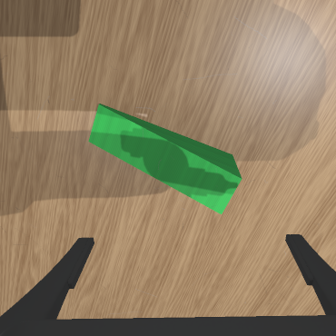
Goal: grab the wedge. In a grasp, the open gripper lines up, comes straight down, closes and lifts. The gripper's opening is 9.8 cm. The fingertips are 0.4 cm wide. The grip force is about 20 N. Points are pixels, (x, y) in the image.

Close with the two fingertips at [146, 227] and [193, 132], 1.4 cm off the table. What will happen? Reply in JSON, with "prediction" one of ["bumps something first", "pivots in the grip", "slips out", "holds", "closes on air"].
{"prediction": "holds"}
